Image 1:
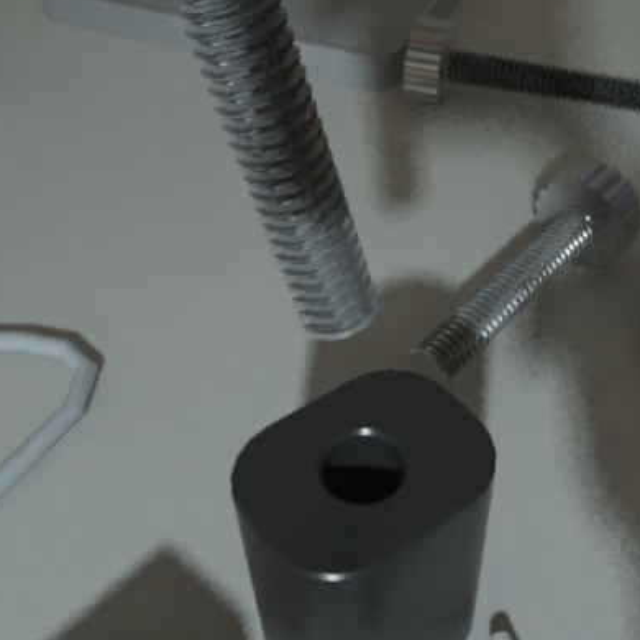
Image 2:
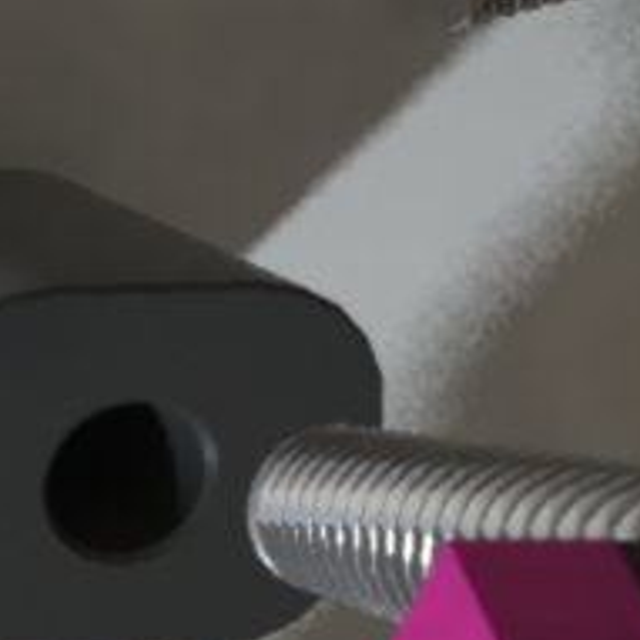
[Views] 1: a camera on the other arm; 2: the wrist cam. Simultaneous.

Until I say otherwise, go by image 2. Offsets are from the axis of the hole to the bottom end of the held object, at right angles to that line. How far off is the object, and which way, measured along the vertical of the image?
7.0 mm toward the top
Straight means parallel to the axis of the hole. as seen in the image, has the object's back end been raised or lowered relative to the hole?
it's been raised.
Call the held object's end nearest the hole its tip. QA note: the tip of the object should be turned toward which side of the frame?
Left
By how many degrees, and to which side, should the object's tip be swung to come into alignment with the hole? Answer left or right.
7 degrees, left
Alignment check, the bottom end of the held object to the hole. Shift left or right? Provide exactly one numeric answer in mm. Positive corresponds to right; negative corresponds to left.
-1.8
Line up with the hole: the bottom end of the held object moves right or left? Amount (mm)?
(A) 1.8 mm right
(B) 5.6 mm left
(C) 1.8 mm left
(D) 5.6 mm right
C
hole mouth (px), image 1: (363,465)
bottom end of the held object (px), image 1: (340,315)
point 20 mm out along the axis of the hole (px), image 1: (360,384)
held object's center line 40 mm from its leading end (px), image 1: (247,51)
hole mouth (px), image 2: (130,481)
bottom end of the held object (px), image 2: (330,509)
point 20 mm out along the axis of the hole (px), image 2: (241,567)
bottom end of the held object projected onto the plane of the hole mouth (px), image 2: (162,399)
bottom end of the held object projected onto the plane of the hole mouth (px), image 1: (347,431)
